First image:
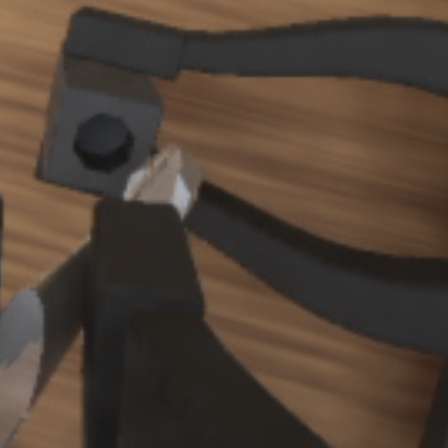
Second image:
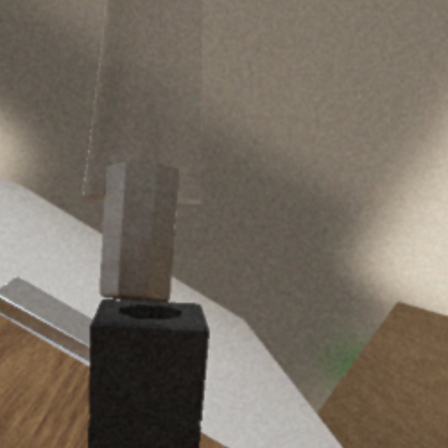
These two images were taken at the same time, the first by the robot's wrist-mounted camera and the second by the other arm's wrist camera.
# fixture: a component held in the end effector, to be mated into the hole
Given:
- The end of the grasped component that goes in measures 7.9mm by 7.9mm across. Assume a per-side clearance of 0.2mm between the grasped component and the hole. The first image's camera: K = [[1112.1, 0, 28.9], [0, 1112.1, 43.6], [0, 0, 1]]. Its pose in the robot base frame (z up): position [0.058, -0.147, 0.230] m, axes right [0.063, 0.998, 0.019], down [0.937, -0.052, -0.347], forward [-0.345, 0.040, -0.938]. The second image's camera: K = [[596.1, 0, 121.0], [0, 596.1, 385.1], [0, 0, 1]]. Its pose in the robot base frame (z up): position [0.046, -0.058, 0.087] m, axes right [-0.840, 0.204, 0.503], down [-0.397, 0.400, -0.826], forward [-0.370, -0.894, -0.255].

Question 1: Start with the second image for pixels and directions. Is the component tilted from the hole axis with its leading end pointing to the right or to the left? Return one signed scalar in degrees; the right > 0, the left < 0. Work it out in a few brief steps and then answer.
Leading end at (135, 298)
20 mm back along its center line: (146, 117)
If it were straight, that would be at (143, 105)
The difference has a component of 3.5 px to the right
At about 9.36 px/mm, that's 3.5 / 9.36 = 0.4 mm
Its rear end leans asin(0.4 / 20) = 1° that way, so its leading end points to the left
Answer: -1
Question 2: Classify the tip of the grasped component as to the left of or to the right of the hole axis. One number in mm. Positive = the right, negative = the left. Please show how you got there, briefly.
Leading end at (135, 298), hole at (150, 311)
Gap along the axis ≈ 3.7 mm
Pushed straight in, it lands at (133, 330)
Its miss has a component of 15.8 px to the left
Scale that way ≈ 8.07 px/mm
Offset = 15.8 / 8.07 = 2.0 mm
Answer: -2.0
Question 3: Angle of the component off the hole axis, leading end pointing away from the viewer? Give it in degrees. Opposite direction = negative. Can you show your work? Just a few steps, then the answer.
If it were straight, the component would be seen about 78° from end-on
It's seen about 94° from end-on
Its rear end leans 94 - 78 = 16° away from the viewer, so its leading end points toward the viewer
Answer: -16
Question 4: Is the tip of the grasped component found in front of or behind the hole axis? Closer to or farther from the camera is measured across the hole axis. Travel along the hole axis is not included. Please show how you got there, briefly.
The second image: leading end at (135, 298), hole at (150, 311)
The first image: leading end at (172, 177), hole at (103, 143)
Let g be the gap along the axis, d the offset away from the second image's camera, and s the offset to the right in the second image
s ≈ -2.0 mm
In the second image it looks 1.4 mm out along the axis: 0.98 g + 0.22 d = 1.4
In the first image it looks 8.5 mm across the axis (right is positive): -0.92 d + 0.4 s = 8.5
Solving: g = 3.7 mm, d = -10.1 mm
Answer: In front
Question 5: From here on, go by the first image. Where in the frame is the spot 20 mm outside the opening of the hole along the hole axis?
(111, 179)
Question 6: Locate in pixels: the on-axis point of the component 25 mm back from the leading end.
(141, 215)
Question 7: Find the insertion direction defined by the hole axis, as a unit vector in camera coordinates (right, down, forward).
[0.02, -0.14, 0.99]
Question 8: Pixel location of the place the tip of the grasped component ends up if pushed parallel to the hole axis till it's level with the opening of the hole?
(170, 171)
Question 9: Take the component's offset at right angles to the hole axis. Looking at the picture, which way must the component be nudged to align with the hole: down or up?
Up
